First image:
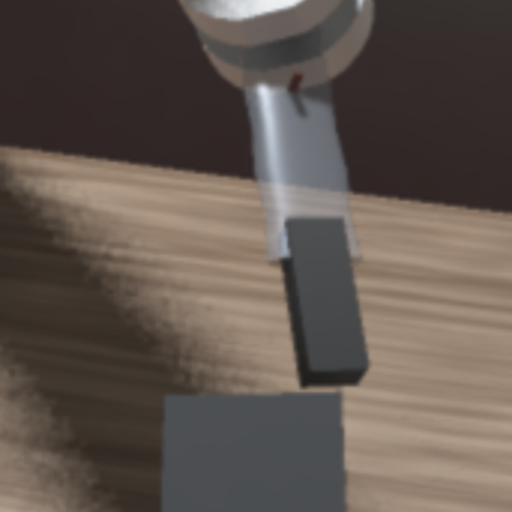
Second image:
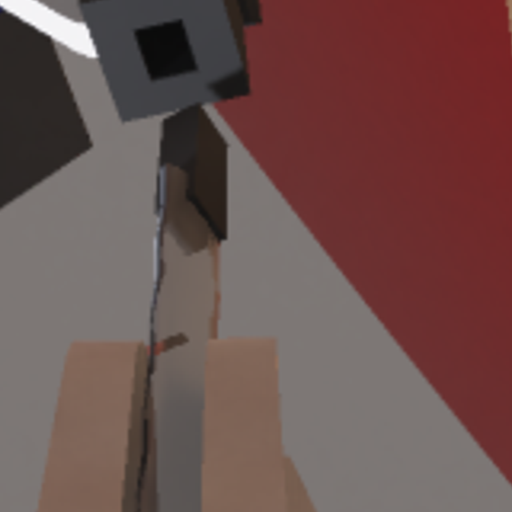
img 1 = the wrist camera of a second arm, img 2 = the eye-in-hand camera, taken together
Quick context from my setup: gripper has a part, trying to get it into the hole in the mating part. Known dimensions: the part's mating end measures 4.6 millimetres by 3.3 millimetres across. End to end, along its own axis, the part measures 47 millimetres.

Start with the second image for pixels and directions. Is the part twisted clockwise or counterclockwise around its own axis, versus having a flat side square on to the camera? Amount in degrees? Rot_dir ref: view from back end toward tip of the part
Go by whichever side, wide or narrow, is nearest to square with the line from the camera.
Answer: Counterclockwise, 32.6°
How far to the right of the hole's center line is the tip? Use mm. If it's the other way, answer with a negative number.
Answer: 2.0
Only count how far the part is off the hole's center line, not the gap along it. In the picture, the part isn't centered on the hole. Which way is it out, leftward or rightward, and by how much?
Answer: Rightward, 2.0 mm
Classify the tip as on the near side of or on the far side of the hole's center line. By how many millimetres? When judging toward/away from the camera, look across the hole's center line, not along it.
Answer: Far side, 5.3 mm
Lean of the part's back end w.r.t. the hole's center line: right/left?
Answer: Left
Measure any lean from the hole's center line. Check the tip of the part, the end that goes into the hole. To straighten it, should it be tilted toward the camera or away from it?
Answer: Toward the camera
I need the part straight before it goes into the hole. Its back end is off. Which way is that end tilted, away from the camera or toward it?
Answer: Toward the camera.
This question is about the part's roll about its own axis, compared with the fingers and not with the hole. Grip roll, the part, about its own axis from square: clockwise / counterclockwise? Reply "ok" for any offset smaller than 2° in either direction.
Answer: Counterclockwise
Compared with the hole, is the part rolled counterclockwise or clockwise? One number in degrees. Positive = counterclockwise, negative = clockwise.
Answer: 15.6
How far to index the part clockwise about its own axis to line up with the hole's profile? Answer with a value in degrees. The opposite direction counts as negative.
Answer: 15.6
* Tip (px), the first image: [334, 379]
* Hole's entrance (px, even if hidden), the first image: [258, 423]
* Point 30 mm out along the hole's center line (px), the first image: [260, 87]
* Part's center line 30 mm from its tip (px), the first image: [282, 52]
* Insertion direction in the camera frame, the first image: [0.03, 0.83, -0.56]
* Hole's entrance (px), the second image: [166, 51]
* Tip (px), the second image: [195, 130]
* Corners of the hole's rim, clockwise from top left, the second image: [134, 31], [181, 20], [197, 70], [151, 80]
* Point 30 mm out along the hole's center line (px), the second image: [176, 325]
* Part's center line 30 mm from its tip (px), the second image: [183, 385]
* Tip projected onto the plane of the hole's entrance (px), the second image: [193, 101]
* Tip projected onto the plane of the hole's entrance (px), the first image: [336, 425]
